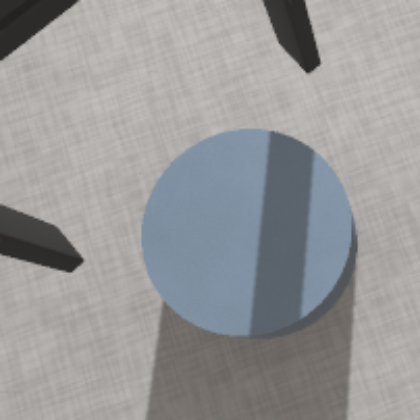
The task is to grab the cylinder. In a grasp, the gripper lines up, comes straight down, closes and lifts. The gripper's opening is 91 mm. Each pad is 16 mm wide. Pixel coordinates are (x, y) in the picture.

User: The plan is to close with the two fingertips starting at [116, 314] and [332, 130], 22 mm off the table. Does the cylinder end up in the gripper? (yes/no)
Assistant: yes
